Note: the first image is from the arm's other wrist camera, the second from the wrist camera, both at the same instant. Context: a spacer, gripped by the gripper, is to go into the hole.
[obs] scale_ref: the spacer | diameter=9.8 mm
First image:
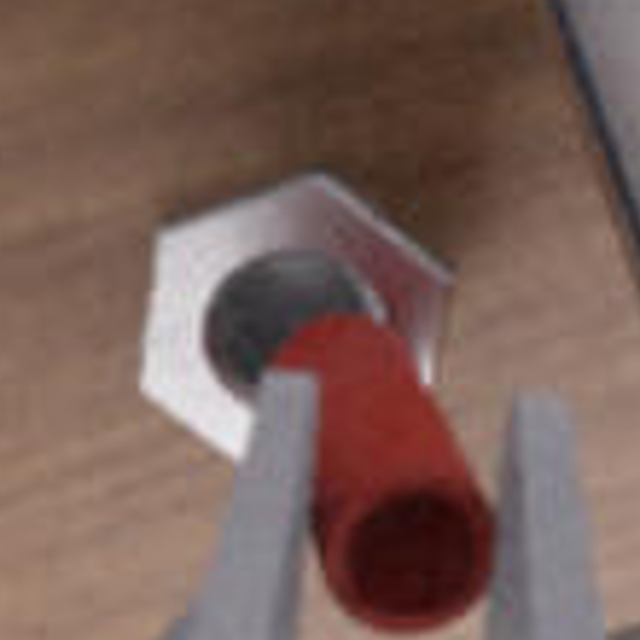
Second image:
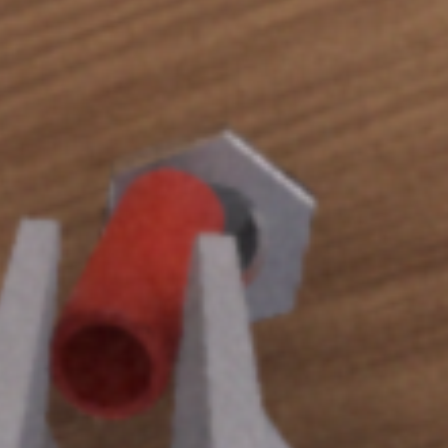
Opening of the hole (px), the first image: (293, 336)
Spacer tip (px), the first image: (343, 385)
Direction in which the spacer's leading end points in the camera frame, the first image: [-0.19, -0.26, 0.95]
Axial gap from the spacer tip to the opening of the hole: 1.1 mm
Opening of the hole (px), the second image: (204, 243)
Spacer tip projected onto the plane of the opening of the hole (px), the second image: (170, 213)
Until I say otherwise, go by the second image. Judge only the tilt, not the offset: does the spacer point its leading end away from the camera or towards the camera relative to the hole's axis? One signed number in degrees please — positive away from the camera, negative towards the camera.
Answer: -3
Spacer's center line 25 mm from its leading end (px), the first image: (407, 543)
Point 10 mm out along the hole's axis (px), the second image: (207, 288)
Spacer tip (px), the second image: (170, 218)
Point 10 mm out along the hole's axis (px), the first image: (281, 399)
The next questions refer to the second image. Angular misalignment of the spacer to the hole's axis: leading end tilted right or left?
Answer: Right
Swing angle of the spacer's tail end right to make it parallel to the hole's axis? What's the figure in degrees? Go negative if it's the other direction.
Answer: +11
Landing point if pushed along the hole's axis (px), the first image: (344, 378)
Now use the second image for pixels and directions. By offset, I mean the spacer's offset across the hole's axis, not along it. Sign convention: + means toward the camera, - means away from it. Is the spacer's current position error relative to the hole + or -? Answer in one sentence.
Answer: The error is +.
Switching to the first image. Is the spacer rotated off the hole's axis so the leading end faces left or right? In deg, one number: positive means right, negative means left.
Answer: -10
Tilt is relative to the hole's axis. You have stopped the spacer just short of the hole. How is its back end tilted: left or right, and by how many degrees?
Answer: Right, 10°
